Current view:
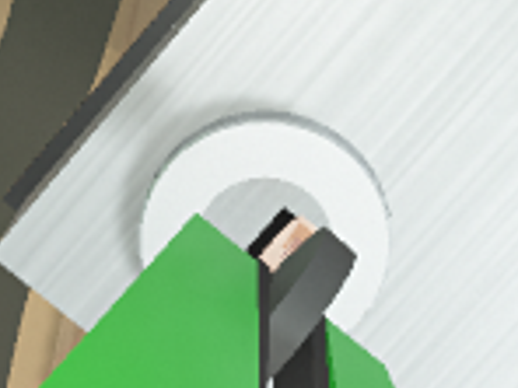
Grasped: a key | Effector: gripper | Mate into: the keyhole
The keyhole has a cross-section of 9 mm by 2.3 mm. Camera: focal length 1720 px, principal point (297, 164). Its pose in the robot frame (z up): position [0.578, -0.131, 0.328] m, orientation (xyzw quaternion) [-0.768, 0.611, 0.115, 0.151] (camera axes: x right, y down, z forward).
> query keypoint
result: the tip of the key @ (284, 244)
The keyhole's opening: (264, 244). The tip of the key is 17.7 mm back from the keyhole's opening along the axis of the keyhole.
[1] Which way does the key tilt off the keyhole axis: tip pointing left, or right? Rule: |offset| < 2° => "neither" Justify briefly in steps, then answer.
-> Tip at (284, 244)
10 mm back along its center line: (277, 268)
If it were straight, that would be at (282, 274)
The difference has a component of 5.3 px left
At about 11.14 px/mm, that's 5.3 / 11.14 = 0.5 mm
Its back end leans asin(0.5 / 10) = 3° that way, so its tip points right
=> Right

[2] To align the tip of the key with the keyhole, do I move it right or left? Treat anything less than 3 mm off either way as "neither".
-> neither

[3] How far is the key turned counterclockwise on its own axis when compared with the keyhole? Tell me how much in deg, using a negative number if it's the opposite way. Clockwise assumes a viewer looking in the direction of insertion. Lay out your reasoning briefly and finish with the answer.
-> Across its tip, its midline runs from (276, 237) to (292, 251)
Matched to the keyhole, that would run from (276, 237) to (292, 251)
So it's rolled about 0°
=> 0

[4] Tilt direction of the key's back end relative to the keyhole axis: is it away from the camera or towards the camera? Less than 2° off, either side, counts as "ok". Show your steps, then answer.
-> If it were straight, the key would be seen about 16° from end-on
It's seen about 13° from end-on
Its back end leans 16 - 13 = 3° towards the camera, so its tip points away from the camera
=> Towards

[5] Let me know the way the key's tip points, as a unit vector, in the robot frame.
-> [0.19, 0.36, -0.92]

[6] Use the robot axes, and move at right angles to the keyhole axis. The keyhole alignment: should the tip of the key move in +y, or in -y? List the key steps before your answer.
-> Move right ≈ -2.0 mm, along [0.14, -0.92, -0.38]
Move away from the camera ≈ 5.2 mm, along [-0.96, -0.04, -0.27]
y: -2.0 × -0.92 + 5.2 × -0.04 = 1.6 mm
=> +y

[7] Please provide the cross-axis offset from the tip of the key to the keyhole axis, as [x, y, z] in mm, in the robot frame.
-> [-5.3, 1.6, -0.7]

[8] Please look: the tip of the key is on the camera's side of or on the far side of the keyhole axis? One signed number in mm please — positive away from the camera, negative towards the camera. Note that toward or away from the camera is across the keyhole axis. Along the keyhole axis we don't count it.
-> -5.2

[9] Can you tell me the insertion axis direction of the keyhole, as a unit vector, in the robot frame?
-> [0.23, 0.40, -0.89]

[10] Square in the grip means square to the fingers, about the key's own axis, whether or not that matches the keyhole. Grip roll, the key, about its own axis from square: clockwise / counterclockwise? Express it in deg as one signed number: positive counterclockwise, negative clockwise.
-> 0

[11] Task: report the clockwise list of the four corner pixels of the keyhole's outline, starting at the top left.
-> (283, 206), (300, 220), (245, 281), (229, 267)

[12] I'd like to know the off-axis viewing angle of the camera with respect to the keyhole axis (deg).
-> 16°

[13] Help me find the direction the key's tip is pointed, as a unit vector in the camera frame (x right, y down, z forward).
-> [0.05, -0.18, 0.98]

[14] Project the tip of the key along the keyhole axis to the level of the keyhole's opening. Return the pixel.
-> (287, 198)
